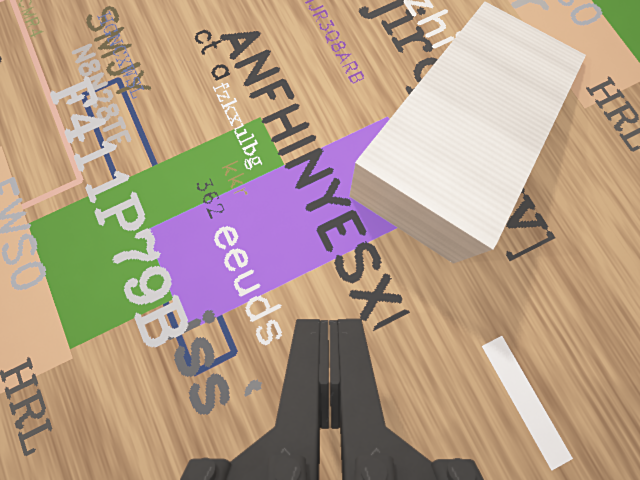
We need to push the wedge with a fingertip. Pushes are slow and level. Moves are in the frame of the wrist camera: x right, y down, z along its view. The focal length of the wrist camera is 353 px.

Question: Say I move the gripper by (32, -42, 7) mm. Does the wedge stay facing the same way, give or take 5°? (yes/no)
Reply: yes
